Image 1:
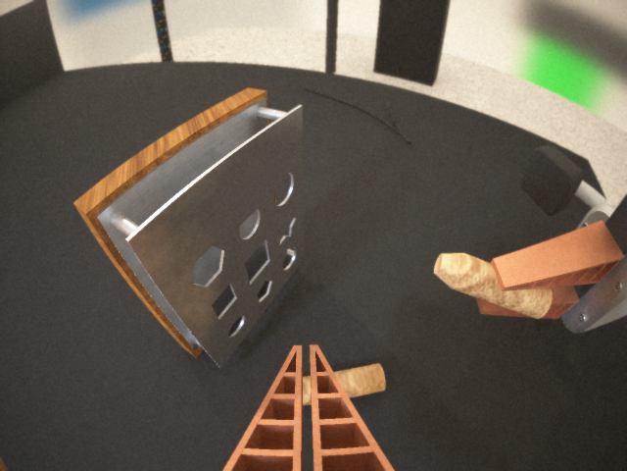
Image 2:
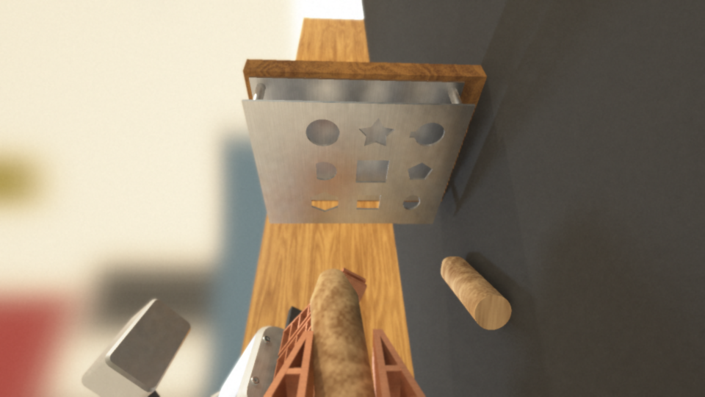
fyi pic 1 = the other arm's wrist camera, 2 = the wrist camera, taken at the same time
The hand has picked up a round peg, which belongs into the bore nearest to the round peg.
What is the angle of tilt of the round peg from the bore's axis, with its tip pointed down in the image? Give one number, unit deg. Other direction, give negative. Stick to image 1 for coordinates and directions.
3
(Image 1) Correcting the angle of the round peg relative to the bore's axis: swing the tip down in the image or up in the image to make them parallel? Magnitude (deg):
Up, 3°
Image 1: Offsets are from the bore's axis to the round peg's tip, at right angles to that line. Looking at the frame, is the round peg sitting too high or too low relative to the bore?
Too low
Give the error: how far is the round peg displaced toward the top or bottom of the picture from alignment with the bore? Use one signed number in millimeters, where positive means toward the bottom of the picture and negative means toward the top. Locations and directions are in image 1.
+5.5 mm
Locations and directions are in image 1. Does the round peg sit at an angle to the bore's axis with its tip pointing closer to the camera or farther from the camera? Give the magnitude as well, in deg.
Closer, 11°
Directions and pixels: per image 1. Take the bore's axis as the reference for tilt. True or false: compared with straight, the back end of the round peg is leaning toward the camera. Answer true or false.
false
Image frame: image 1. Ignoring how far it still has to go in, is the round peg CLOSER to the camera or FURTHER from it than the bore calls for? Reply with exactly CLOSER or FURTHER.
FURTHER
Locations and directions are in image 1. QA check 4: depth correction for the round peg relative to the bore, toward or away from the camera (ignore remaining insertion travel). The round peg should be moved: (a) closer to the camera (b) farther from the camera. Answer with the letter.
a
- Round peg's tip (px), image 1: (438, 263)
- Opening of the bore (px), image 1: (284, 189)
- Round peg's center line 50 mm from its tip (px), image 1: (524, 295)
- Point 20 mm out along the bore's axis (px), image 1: (318, 202)
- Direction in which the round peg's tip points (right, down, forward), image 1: [-0.93, -0.33, 0.15]
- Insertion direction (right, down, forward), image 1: [-0.87, -0.37, 0.33]
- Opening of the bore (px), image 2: (322, 133)
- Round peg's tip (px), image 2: (331, 276)
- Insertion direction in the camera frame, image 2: [-0.03, -0.76, 0.65]
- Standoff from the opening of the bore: 83.1 mm
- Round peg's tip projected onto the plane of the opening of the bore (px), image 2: (333, 136)
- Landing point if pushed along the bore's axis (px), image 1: (282, 200)
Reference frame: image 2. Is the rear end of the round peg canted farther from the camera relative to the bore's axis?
No
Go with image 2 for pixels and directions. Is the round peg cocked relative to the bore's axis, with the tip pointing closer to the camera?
No
